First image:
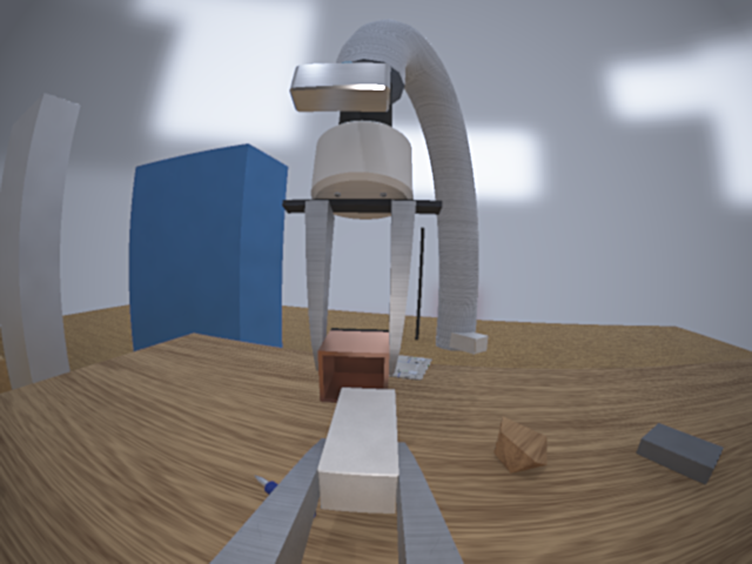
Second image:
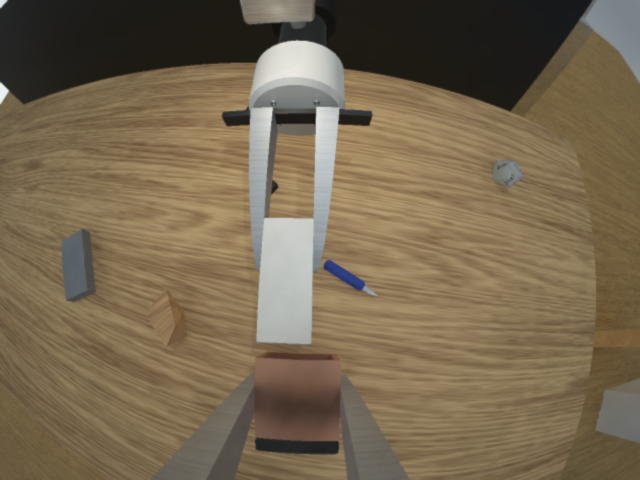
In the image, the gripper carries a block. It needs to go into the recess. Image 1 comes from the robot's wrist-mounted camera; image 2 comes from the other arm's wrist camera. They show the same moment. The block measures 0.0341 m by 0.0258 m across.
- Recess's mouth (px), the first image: (353, 379)
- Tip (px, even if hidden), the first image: (368, 405)
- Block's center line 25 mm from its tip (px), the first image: (365, 425)
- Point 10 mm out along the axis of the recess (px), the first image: (351, 385)
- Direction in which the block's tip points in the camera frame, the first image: [0.03, -0.13, 0.99]
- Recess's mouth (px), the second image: (299, 356)
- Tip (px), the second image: (285, 342)
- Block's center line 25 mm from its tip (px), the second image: (286, 306)
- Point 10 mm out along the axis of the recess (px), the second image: (299, 340)
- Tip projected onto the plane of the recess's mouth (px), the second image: (285, 353)
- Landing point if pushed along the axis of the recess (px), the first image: (368, 400)

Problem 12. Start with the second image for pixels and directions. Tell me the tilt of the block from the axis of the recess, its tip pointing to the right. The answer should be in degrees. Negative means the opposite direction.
0

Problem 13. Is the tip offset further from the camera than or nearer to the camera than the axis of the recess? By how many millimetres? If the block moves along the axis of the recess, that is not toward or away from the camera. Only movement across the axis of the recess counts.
16.8 mm further

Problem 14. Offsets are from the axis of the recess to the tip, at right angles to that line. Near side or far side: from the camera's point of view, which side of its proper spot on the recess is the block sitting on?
Far side

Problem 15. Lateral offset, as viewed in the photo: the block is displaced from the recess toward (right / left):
Left

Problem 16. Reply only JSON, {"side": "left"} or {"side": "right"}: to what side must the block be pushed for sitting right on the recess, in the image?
{"side": "right"}

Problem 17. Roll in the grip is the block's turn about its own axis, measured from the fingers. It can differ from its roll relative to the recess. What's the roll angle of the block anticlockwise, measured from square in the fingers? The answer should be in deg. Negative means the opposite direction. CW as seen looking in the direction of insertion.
0

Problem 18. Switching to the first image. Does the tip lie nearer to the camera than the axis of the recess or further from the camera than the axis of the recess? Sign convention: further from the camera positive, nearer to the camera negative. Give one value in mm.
14.3

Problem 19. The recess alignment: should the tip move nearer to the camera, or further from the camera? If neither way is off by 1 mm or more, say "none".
Nearer

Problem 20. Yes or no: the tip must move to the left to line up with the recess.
Yes

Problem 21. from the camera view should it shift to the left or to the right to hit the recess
to the left
